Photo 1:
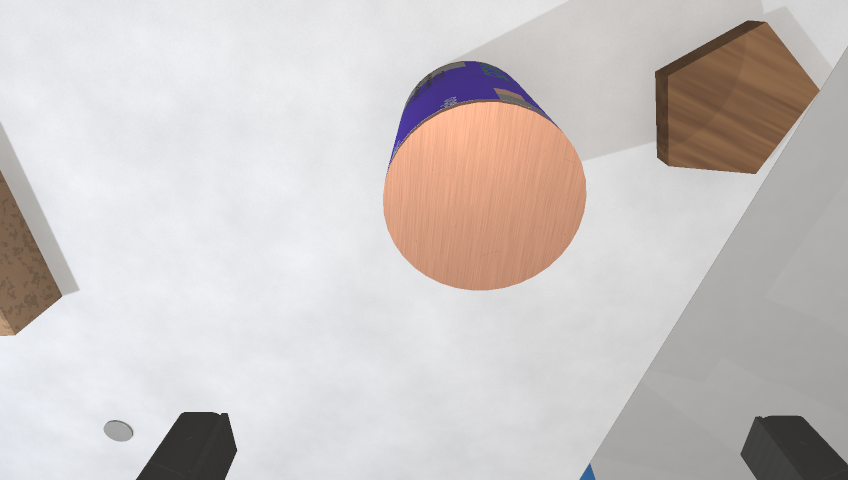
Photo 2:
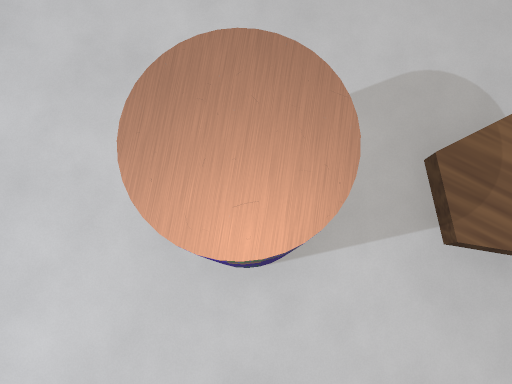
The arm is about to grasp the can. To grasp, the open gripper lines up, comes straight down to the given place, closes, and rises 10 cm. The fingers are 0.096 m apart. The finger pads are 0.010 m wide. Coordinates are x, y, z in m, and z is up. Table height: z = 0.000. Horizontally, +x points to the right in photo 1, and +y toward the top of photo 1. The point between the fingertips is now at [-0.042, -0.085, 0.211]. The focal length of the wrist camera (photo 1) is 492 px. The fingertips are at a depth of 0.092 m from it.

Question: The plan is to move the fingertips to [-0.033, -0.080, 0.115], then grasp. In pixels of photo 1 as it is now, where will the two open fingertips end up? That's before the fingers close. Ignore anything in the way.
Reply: [352, 209] and [622, 208]

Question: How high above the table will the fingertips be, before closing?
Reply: 0.115 m

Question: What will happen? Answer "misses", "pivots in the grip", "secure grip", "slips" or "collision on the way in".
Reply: misses

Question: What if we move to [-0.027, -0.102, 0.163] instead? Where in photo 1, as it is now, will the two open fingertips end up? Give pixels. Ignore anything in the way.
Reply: [355, 342] and [689, 343]

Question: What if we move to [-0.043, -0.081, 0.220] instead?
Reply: [200, 459] and [780, 464]

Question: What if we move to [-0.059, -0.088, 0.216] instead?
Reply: [132, 463] and [660, 467]
